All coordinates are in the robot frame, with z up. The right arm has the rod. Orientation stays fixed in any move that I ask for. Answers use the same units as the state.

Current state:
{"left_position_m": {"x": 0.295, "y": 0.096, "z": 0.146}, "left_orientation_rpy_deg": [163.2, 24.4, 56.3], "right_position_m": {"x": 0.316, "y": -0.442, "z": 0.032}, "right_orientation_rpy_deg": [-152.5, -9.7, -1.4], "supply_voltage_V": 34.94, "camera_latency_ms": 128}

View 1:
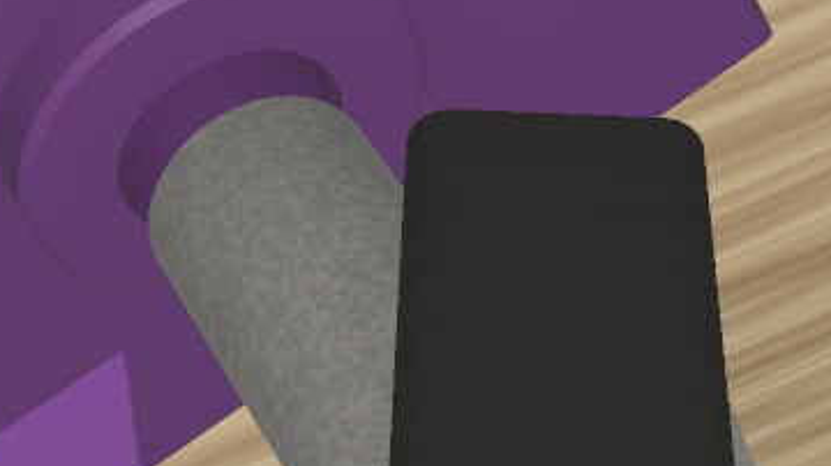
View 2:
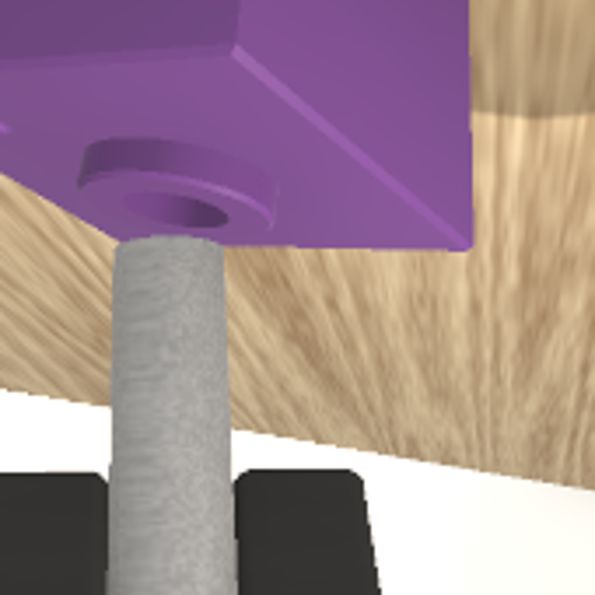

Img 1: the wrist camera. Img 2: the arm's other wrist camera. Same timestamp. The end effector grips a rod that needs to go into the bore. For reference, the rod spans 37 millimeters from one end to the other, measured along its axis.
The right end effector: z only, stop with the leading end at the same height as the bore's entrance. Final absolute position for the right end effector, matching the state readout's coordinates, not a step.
{"x": 0.316, "y": -0.442, "z": 0.029}
